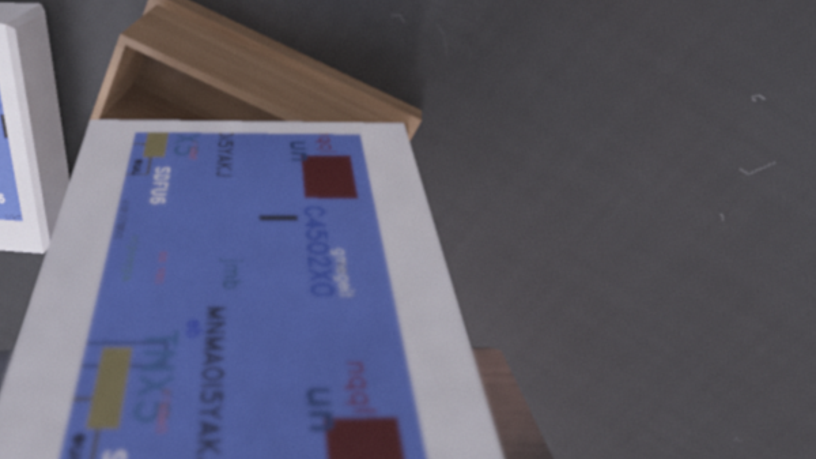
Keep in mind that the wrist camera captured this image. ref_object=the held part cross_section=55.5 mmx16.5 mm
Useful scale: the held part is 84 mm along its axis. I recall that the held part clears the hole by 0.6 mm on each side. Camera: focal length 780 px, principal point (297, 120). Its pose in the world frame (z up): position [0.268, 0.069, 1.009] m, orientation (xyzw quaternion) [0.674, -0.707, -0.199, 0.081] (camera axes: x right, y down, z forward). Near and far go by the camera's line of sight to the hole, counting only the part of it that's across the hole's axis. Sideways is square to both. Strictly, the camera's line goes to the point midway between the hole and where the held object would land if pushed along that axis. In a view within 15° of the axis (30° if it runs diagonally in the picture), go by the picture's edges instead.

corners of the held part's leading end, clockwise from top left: (100, 122), (394, 125), (386, 186), (106, 184)
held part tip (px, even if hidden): (248, 155)
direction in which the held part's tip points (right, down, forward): [-0.05, -0.54, 0.84]

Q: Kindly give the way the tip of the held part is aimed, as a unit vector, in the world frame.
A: [0.17, 0.18, -0.97]

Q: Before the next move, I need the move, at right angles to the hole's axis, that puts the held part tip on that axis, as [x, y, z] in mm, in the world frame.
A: [-1.6, 2.8, 0.0]

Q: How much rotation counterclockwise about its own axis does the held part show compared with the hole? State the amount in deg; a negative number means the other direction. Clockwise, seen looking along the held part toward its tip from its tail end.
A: 21

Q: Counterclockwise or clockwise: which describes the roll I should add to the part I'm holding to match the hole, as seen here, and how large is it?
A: Clockwise, 21°.
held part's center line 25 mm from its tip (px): (247, 246)

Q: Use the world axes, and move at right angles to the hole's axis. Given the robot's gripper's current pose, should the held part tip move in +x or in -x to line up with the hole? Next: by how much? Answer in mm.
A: 2 mm -x
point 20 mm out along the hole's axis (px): (218, 195)
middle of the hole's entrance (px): (243, 145)
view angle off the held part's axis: 35 degrees
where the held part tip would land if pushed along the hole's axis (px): (256, 138)

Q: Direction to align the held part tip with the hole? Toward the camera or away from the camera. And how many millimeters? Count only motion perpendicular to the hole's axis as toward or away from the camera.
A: 3 mm away

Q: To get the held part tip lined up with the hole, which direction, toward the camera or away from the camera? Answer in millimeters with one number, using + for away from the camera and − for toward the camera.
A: 3

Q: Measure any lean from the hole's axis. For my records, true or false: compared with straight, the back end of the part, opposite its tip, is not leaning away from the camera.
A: False
